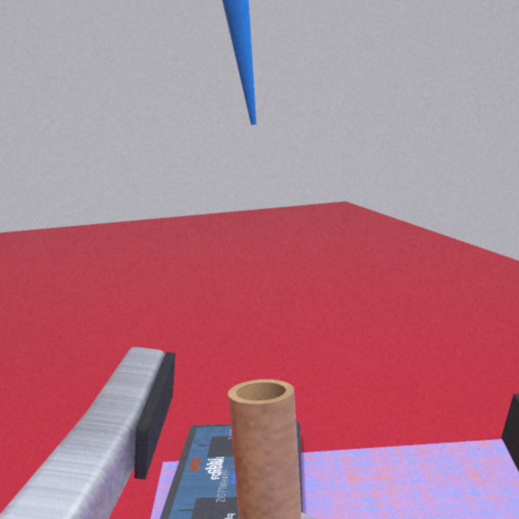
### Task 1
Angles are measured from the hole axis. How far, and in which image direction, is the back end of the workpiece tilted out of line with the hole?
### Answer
5° to the left
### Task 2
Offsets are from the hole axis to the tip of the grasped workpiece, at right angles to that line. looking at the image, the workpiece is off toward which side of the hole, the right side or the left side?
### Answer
the right side
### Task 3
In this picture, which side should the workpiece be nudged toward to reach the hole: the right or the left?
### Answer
It should be nudged toward the left.
